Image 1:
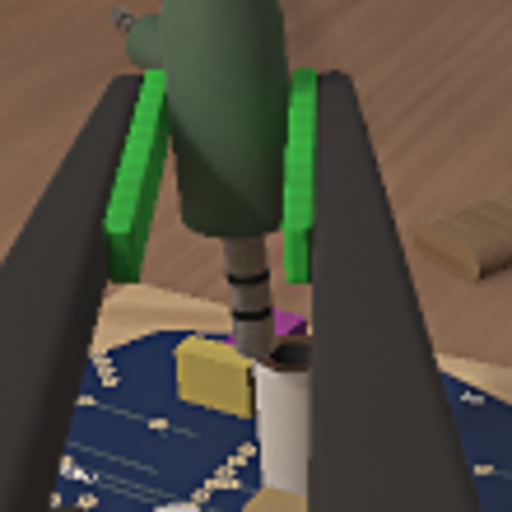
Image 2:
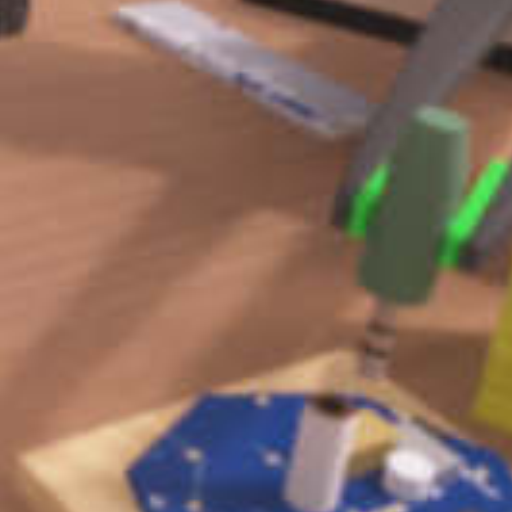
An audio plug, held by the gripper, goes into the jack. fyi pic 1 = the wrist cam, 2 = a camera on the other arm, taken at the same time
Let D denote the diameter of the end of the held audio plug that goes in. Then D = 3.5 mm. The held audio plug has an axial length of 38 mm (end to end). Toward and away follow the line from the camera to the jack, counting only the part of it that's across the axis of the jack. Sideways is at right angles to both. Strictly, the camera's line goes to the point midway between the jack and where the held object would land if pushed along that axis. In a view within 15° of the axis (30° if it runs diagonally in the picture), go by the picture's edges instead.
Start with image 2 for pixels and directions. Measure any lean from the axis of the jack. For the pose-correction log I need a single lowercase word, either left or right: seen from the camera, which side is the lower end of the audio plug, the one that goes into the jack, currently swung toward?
left

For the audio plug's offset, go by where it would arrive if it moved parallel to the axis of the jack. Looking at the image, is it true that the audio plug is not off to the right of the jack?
No

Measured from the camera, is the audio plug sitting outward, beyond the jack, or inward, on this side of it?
Outward
